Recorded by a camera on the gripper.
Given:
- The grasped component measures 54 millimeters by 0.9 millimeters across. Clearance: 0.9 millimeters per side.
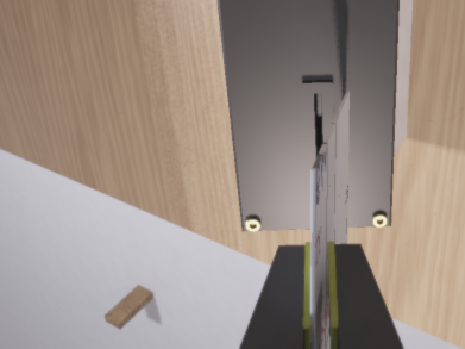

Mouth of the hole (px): (319, 156)
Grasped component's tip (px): (347, 168)
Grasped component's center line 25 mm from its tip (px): (341, 194)
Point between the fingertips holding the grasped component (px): (320, 261)
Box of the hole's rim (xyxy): [314, 93, 324, 212]
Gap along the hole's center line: 27.0 mm
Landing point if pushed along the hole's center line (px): (343, 128)

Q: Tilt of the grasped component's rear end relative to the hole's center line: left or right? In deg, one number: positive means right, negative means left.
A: -6.7

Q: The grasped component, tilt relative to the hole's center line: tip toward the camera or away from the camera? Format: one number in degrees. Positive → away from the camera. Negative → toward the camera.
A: 17.5

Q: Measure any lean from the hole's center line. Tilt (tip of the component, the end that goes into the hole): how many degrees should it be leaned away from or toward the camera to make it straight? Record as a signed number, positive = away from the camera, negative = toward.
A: -17.5°

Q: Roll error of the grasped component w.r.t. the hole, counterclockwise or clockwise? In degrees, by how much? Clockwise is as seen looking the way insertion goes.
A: 1.0° clockwise

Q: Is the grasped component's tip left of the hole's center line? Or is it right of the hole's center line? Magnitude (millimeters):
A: 9.9 mm right

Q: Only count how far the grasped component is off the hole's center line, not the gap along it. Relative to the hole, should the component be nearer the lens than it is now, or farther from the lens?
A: Farther

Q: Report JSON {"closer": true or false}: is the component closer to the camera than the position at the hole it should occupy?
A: {"closer": true}
